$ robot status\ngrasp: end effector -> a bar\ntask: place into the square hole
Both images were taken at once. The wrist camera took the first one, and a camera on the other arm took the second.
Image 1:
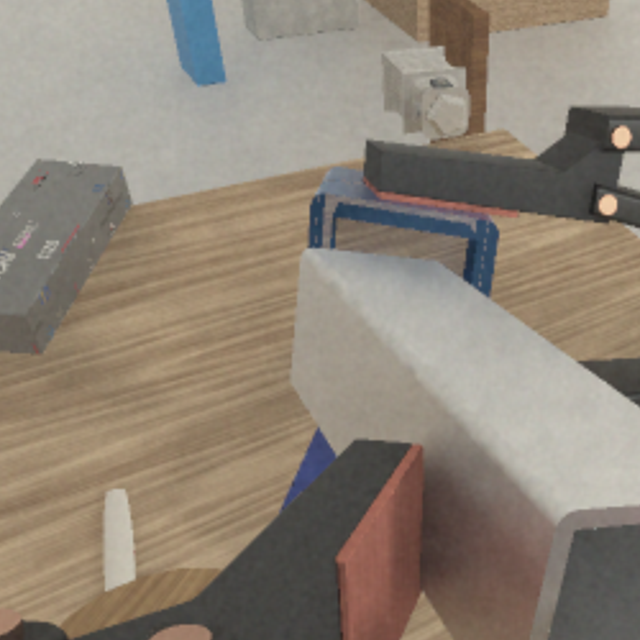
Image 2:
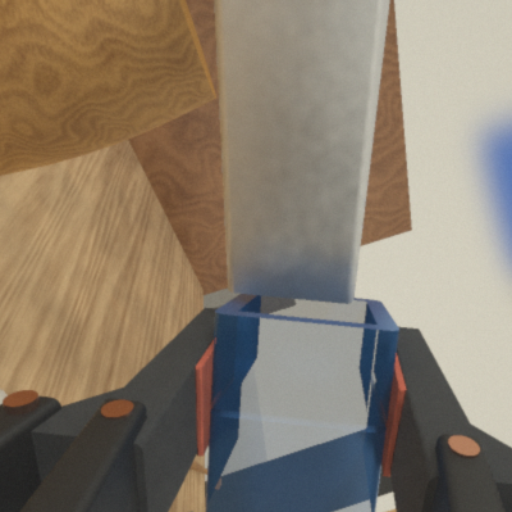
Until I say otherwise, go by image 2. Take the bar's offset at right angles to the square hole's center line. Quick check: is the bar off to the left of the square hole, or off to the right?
It's off to the left.
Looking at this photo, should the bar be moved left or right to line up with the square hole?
It should be moved right.
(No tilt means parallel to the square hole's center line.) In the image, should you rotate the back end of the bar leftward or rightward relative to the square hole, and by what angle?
Rightward, 1.7°
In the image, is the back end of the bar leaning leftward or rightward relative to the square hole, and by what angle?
Leftward, 1.7°
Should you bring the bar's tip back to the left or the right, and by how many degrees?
The left, 1.7°
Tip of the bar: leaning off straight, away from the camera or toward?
Away
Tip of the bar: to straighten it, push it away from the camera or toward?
Toward
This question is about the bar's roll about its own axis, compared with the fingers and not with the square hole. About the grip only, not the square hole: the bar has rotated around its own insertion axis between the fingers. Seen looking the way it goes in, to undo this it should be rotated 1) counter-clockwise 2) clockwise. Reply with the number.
1
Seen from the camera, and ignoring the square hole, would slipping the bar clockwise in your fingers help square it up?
No
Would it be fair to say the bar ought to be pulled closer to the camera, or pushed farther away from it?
pulled
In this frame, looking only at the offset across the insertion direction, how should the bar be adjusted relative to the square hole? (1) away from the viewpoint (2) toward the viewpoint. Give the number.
2
